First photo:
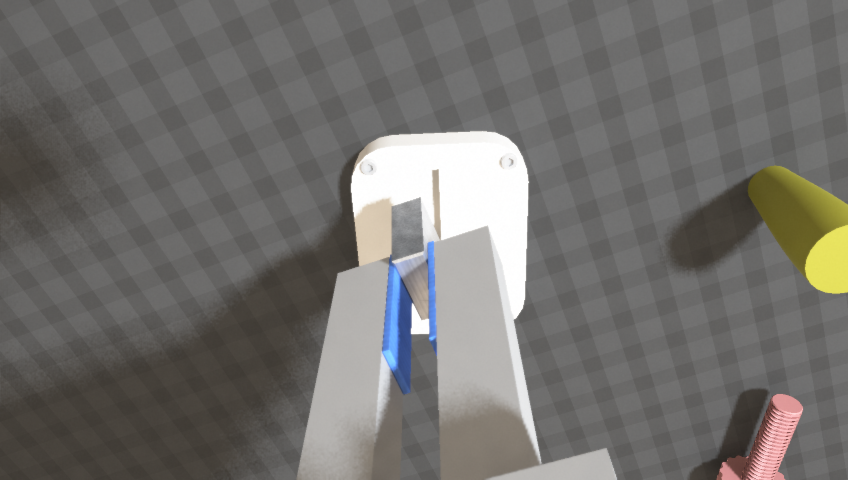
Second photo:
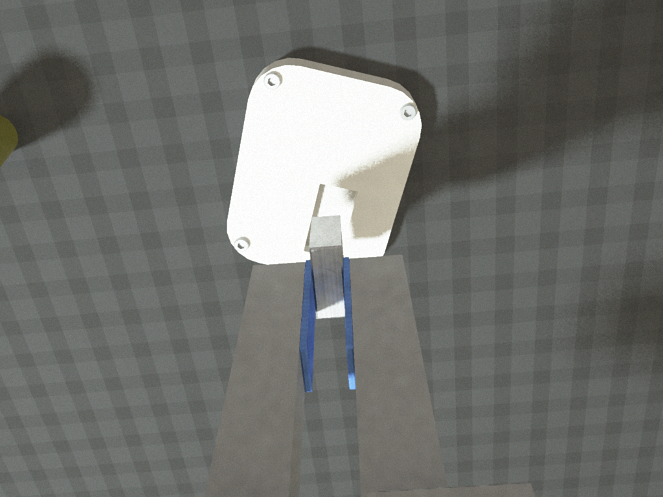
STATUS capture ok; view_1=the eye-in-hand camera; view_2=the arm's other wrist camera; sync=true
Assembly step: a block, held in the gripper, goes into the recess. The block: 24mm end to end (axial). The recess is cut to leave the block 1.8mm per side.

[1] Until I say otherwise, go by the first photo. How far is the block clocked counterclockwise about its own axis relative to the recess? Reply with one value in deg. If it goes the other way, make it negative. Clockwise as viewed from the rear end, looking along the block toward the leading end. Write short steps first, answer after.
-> Across its leading end, its midline runs from (407, 233) to (431, 225)
Matched to the recess, that would run from (406, 230) to (432, 229)
So it's rolled about 18° counterclockwise
Final answer: 18

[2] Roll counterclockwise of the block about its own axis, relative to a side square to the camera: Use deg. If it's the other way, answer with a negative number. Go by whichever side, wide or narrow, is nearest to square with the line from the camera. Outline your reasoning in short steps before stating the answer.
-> Across its leading end, its midline runs from (407, 233) to (431, 225)
Square to the camera, that would run from (406, 230) to (432, 229)
So it's rolled about 18° counterclockwise
Final answer: 18

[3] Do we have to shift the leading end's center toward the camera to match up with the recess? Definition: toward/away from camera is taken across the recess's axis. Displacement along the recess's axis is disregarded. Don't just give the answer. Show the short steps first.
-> The first photo: leading end at (419, 229), recess at (419, 208)
The second photo: leading end at (329, 248), recess at (330, 222)
Let g be the gap along the axis, d the offset away from the first photo's camera, and s the offset to the right in the first photo
s ≈ 0.0 mm
In the first photo it looks 5.7 mm out along the axis: 0.44 g + 0.9 d = 5.7
In the second photo it looks 7.5 mm out along the axis: 0.44 g - 0.86 d - 0.24 s = 7.5
Solving: g = 15.0 mm, d = -1.0 mm
Final answer: no

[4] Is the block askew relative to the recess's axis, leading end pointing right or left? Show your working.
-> Leading end at (419, 229)
20 mm back along its center line: (422, 277)
If it were straight, that would be at (419, 269)
The difference has a component of 2.9 px right
At about 4.15 px/mm, that's 2.9 / 4.15 = 0.7 mm
Its rear end leans asin(0.7 / 20) = 2° that way, so its leading end points left
Final answer: left

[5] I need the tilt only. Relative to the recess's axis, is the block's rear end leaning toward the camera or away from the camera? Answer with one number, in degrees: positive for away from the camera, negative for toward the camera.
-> 7
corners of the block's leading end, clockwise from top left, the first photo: (394, 206), (419, 197), (443, 252), (419, 259)
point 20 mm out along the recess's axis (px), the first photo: (419, 242)
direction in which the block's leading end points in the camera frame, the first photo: [-0.03, -0.58, 0.81]
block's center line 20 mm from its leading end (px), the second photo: (328, 276)
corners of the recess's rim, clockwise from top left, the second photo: (319, 183), (357, 191), (339, 258), (303, 251)
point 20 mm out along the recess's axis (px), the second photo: (329, 254)
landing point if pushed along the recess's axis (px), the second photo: (329, 224)
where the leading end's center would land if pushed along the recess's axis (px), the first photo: (419, 205)

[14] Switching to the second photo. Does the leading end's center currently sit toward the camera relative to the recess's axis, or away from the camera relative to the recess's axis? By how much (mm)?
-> away, 1.0 mm

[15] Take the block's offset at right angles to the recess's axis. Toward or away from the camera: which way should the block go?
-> Toward the camera
